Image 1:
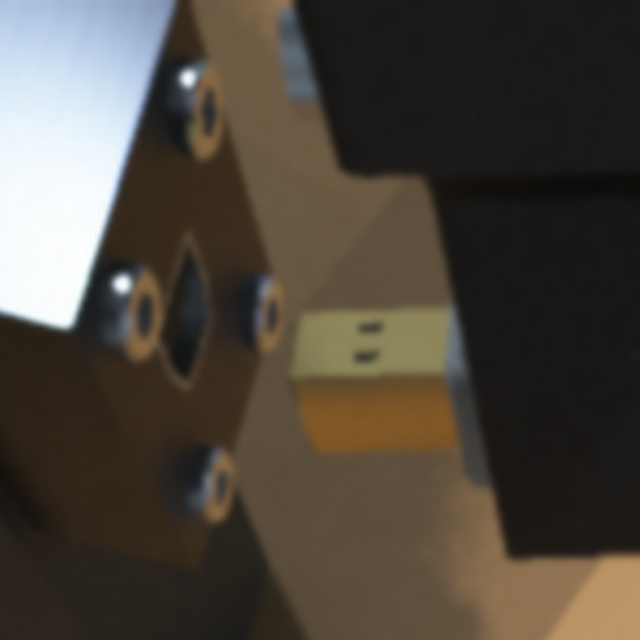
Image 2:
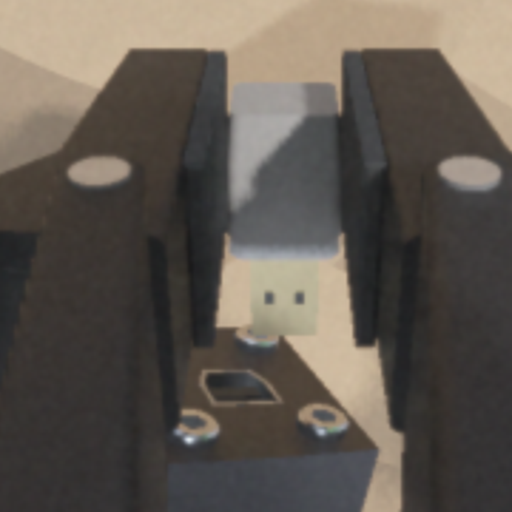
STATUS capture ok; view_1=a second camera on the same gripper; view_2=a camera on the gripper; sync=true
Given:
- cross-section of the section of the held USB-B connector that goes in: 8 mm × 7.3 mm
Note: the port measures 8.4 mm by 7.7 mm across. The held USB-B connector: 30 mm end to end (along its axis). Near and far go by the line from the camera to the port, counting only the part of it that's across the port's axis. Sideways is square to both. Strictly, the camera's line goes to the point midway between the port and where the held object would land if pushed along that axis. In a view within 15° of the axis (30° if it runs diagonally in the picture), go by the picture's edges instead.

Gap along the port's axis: 10.7 mm
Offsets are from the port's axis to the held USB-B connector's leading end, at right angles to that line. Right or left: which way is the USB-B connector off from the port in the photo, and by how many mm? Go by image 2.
Right, 4.2 mm
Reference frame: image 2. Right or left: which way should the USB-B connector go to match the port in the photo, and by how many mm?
Left, 4.2 mm
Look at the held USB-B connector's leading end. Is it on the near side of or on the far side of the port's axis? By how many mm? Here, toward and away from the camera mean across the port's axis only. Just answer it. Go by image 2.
0.4 mm to the far side
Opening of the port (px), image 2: (236, 386)
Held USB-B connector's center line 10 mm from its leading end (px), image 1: (435, 384)
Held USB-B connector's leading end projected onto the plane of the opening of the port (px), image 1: (166, 351)
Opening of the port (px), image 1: (185, 320)
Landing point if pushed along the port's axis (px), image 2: (269, 391)
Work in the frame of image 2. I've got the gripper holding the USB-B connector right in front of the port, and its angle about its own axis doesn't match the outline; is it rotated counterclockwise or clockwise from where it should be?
It's rotated 22° clockwise from where it should be.
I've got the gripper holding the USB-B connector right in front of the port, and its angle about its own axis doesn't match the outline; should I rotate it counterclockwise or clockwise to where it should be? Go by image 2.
Rotate it 22° counterclockwise.
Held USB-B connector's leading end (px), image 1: (305, 388)
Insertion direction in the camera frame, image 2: [-0.19, 0.97, 0.16]
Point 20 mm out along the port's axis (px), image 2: (264, 245)
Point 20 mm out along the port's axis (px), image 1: (439, 388)
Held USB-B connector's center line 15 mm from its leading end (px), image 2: (284, 215)
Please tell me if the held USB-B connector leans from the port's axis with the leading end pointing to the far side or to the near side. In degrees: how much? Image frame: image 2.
12 degrees to the far side
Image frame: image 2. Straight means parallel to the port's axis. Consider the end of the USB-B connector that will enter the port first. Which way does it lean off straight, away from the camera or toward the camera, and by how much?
Away from the camera, 12°
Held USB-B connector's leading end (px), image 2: (284, 319)
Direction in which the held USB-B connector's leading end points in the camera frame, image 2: [0.00, 0.93, 0.36]
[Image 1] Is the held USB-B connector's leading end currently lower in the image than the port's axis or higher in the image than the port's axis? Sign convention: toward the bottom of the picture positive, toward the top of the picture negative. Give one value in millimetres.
+2.6
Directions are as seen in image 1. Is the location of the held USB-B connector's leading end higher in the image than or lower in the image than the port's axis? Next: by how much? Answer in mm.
2.6 mm lower
